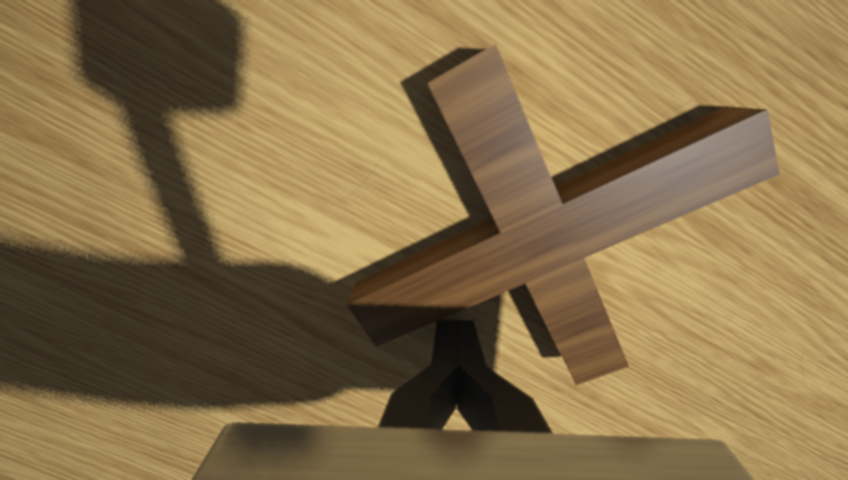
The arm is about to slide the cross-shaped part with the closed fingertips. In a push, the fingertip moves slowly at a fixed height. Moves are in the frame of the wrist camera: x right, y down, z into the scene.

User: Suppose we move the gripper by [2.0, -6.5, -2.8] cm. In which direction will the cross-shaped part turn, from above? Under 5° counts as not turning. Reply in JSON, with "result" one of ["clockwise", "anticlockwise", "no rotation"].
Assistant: {"result": "clockwise"}

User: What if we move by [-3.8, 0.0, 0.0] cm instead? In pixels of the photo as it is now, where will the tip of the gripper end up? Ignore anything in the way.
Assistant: [365, 340]

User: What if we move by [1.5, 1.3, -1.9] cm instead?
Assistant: [497, 387]
